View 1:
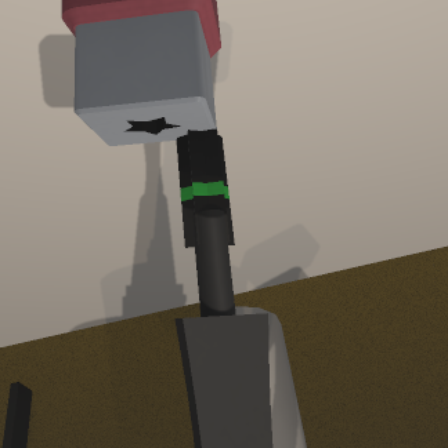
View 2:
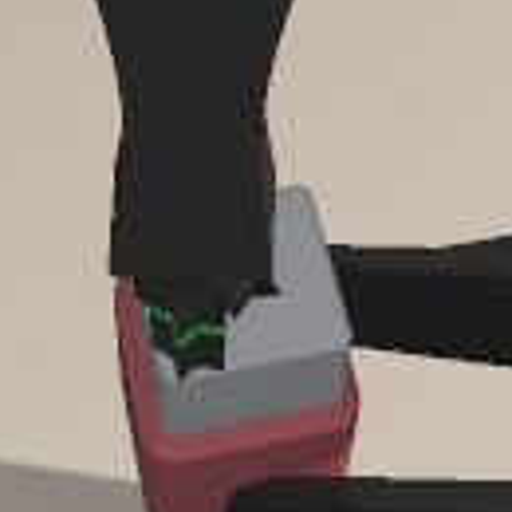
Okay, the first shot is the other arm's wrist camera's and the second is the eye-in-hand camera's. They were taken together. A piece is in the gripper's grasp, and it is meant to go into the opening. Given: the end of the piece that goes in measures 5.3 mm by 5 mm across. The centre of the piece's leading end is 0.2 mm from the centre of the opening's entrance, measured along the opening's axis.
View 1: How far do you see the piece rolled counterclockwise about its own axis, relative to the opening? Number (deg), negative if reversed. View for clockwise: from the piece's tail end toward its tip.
-13
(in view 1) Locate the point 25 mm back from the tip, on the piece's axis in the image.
[225, 393]
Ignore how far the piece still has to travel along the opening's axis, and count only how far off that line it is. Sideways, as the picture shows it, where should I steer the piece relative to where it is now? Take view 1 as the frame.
Further left
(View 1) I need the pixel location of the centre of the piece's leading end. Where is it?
[199, 134]
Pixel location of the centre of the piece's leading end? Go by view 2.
[191, 348]
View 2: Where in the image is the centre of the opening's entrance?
[238, 276]
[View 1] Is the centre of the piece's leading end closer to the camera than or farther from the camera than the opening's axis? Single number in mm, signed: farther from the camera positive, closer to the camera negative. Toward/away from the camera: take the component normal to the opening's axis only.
3.6
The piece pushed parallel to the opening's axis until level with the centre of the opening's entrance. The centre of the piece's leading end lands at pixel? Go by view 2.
[191, 349]
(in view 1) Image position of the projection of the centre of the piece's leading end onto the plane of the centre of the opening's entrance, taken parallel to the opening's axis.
[199, 133]
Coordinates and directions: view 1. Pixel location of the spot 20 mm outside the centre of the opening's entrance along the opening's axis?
[159, 335]
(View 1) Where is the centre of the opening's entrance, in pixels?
[150, 126]
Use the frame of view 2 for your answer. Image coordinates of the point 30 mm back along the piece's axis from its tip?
[194, 115]
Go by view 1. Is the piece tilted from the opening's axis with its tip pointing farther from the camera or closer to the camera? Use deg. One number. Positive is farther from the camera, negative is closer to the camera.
0
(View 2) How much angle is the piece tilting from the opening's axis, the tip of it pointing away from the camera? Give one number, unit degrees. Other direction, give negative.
1
